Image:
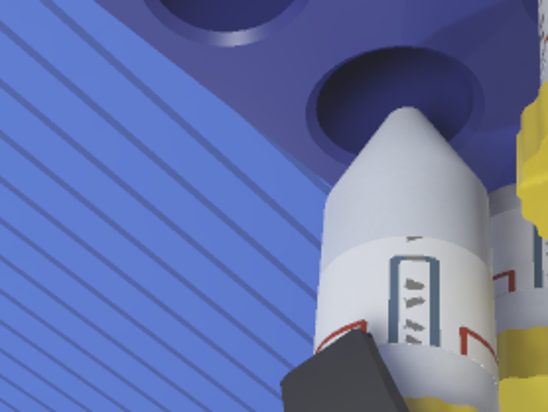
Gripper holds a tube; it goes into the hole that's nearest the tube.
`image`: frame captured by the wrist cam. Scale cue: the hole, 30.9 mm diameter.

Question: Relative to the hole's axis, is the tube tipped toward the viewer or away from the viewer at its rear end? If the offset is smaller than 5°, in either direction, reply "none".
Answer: none
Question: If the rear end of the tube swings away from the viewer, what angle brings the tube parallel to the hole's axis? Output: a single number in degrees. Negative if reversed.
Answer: 1.2
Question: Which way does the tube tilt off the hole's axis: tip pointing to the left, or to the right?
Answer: left
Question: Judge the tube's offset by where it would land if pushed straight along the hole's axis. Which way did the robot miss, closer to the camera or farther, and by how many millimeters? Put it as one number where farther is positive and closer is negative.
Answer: -1.6 mm
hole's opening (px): (391, 113)
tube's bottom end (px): (405, 121)
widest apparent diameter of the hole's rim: 159 px
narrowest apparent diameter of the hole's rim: 111 px
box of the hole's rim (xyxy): [315, 54, 473, 166]
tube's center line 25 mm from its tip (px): (404, 207)
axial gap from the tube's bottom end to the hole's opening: 4.3 mm
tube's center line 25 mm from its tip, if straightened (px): (398, 209)
